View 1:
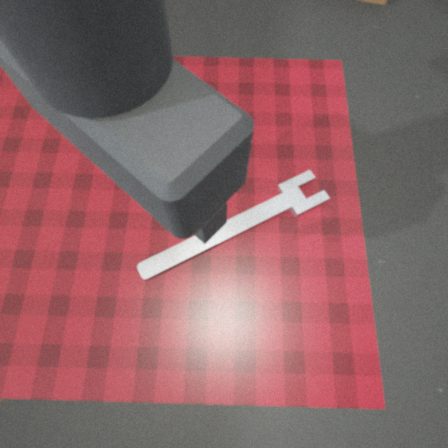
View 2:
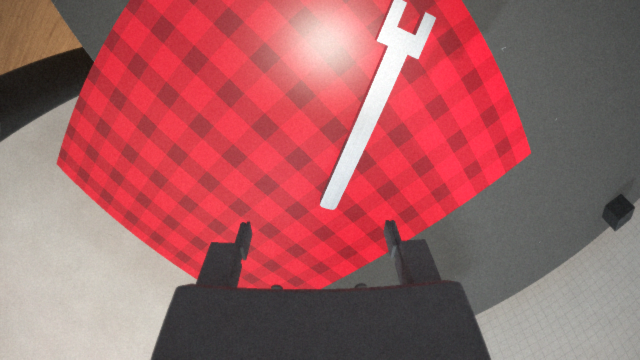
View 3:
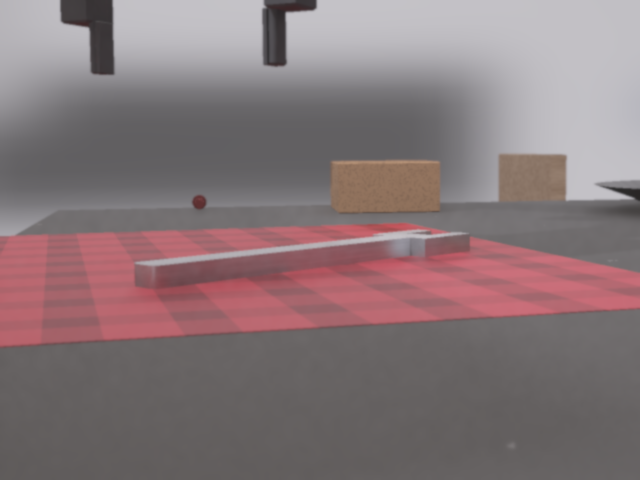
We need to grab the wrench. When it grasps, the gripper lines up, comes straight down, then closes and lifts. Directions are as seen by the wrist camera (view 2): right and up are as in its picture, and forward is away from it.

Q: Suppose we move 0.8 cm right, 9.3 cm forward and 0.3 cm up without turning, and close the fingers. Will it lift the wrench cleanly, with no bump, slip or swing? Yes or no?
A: No

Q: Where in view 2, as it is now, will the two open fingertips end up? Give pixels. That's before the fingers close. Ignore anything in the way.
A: [283, 208] and [369, 207]
